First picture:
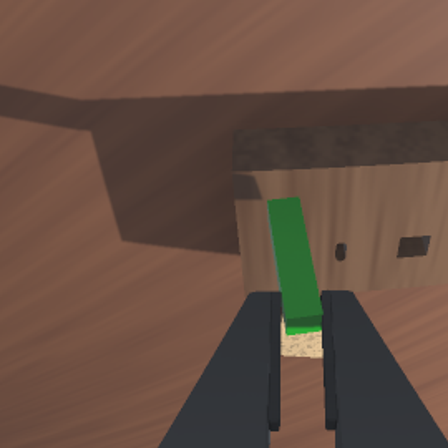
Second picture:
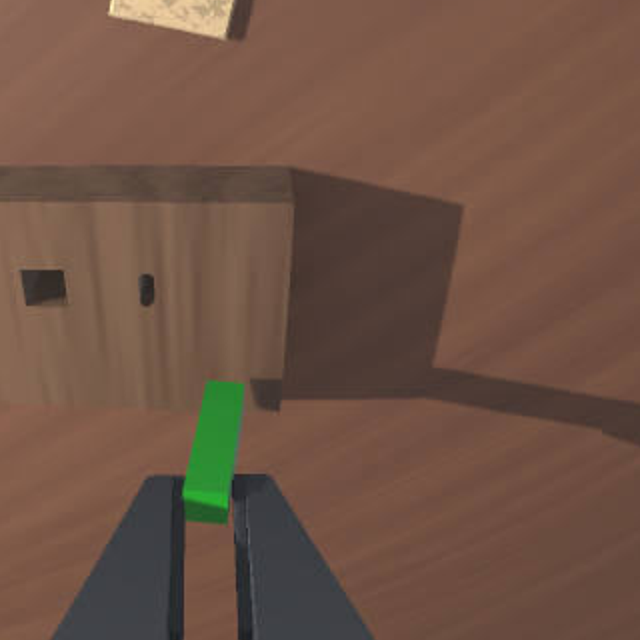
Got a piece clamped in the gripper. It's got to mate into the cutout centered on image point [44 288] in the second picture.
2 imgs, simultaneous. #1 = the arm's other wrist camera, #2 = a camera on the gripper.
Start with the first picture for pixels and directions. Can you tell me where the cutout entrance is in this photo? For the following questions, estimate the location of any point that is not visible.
[413, 246]
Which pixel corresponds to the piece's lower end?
[283, 208]
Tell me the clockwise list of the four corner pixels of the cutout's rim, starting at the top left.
[400, 237], [431, 235], [426, 255], [396, 258]
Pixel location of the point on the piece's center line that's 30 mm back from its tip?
[301, 311]
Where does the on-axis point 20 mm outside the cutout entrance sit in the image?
[427, 302]
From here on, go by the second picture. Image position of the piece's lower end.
[225, 396]
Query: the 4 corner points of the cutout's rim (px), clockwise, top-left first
[19, 269], [63, 270], [68, 307], [26, 306]
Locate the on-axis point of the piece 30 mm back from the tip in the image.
[207, 493]
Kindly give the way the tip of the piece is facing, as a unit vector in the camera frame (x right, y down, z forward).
[0.15, -0.41, 0.90]
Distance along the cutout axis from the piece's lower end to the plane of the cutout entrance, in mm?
4.7 mm
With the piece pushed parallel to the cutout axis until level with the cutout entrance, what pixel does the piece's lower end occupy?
[225, 382]
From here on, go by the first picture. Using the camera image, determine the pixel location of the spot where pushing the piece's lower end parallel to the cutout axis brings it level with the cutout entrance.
[282, 195]
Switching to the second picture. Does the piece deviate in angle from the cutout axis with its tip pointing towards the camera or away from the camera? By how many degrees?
Away, 4 deg
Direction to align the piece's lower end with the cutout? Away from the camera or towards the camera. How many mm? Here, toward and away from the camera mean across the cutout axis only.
Towards, 16.4 mm
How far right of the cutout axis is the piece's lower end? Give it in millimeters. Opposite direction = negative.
41.5
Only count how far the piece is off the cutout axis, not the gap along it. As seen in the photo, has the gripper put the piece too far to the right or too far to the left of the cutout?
It has put it too far to the right.
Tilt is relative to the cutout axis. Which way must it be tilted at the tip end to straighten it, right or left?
left
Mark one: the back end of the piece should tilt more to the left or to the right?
right
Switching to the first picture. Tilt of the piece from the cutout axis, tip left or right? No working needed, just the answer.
Left
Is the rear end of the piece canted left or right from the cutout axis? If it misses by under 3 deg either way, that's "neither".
Right
